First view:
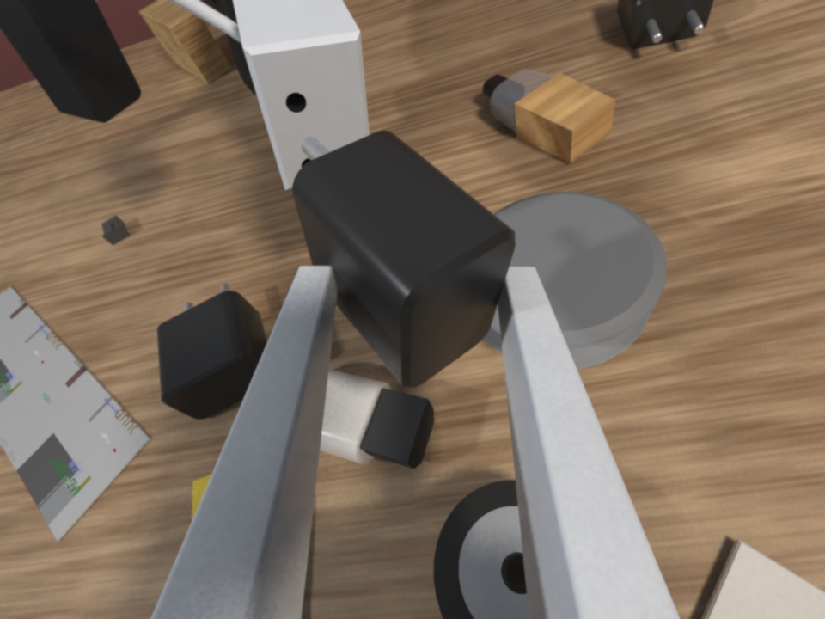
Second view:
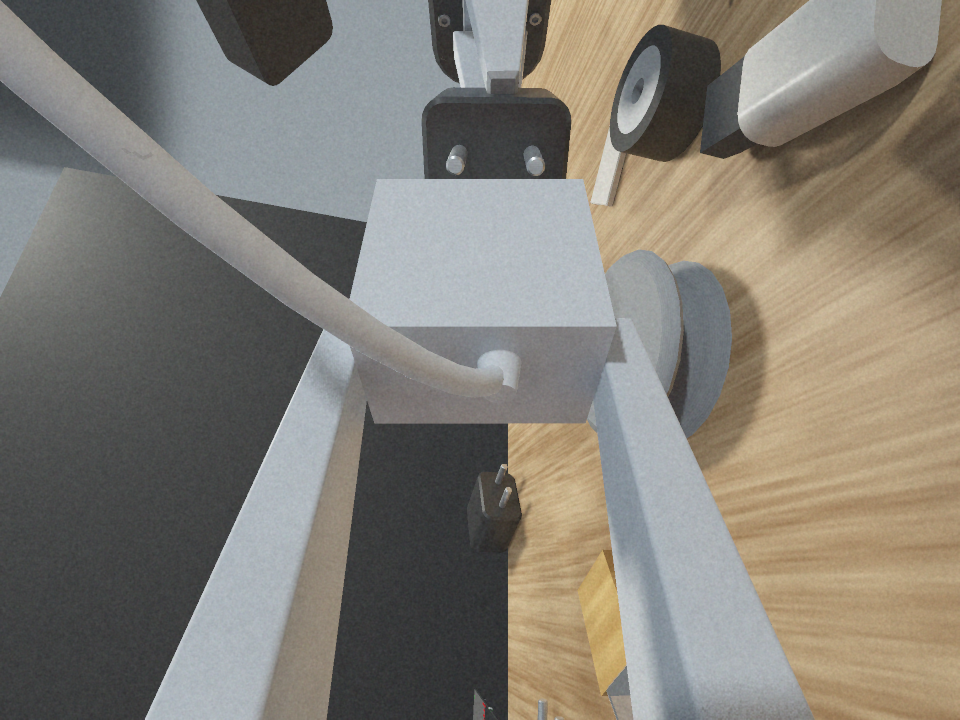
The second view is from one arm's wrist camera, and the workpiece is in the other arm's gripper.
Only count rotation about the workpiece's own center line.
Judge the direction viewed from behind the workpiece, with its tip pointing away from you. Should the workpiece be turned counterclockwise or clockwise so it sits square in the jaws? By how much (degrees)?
1 degree counterclockwise
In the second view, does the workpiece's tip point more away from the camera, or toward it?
Toward
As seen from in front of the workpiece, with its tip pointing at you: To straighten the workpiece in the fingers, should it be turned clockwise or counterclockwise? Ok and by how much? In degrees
1 degree clockwise
